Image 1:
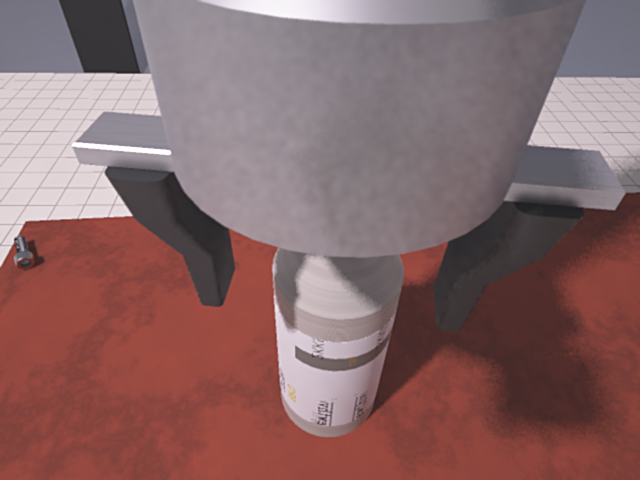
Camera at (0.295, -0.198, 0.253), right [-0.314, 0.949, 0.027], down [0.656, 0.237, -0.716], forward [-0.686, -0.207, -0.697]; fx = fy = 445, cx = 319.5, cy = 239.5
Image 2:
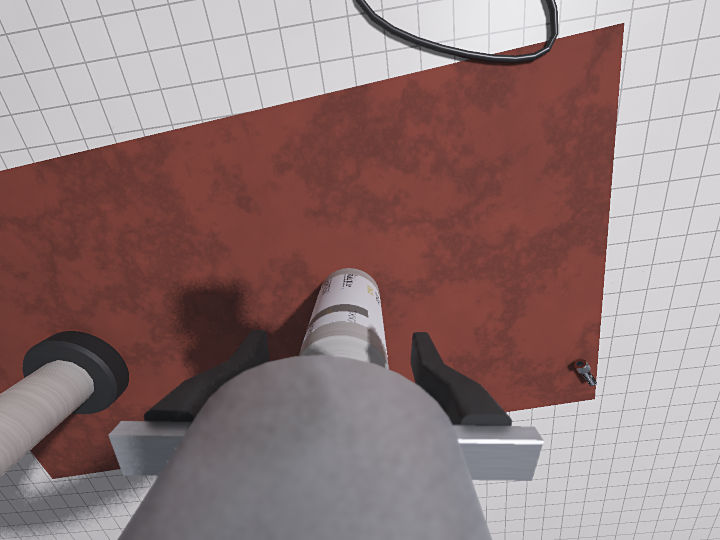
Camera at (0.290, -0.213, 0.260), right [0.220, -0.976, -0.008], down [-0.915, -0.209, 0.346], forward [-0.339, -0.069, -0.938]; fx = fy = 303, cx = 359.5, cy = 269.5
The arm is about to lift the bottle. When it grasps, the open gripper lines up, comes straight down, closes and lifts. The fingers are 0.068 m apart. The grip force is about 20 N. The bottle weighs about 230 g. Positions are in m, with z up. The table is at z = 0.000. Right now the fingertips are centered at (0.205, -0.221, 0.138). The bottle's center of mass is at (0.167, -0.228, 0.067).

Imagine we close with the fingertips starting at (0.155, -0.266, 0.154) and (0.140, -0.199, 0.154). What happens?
It slips out as the fingers close.
